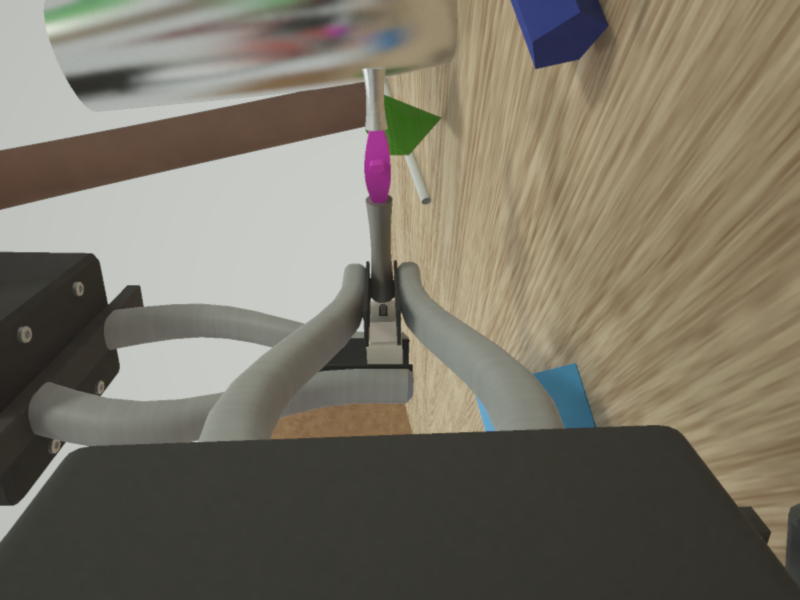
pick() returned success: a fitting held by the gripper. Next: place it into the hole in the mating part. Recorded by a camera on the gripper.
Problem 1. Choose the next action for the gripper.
It's lined up and straight, so guide it straight in.
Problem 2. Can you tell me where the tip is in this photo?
[383, 310]
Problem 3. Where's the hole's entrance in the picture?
[383, 310]
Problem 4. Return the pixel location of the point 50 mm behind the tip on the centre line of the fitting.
[377, 156]
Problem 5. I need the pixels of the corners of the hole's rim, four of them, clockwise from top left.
[379, 305], [387, 305], [387, 315], [379, 316]
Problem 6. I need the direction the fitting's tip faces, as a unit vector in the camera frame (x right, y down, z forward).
[0.02, 0.91, 0.41]
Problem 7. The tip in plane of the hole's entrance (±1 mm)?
yes
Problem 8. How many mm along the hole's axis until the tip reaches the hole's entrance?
0.2 mm
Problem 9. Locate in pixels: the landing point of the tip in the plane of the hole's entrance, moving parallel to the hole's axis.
[383, 310]
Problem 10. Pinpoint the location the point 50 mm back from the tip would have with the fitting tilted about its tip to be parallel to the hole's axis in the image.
[377, 156]
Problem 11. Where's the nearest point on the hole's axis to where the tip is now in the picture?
[383, 310]
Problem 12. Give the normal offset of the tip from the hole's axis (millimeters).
0.0 mm
